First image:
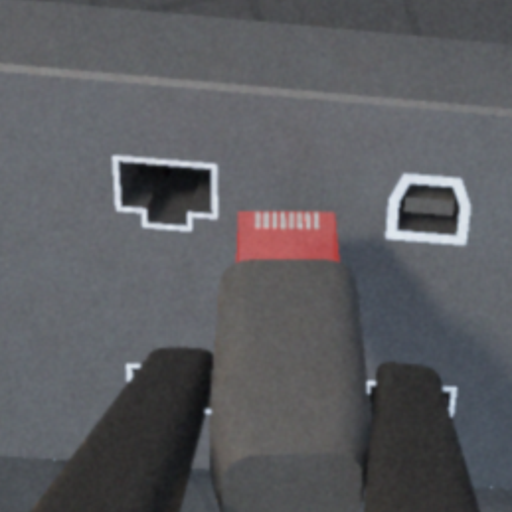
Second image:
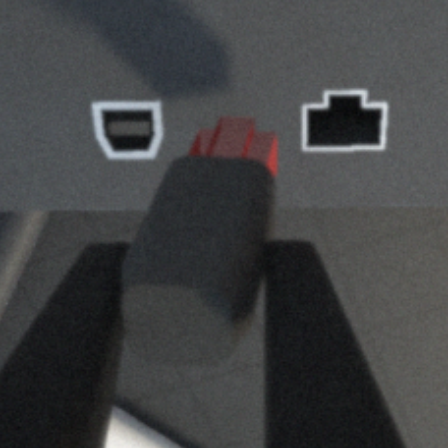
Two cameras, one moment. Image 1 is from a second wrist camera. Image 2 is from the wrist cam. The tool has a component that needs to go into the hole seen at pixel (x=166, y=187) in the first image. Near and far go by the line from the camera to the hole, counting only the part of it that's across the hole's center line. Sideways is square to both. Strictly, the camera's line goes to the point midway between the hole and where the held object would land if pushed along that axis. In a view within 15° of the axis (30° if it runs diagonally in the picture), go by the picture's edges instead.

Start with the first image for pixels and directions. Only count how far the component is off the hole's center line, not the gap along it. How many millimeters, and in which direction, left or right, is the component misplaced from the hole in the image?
15.9 mm, right
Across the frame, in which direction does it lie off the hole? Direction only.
right
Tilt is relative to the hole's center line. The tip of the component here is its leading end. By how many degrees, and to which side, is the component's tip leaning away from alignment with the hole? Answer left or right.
8 degrees, left
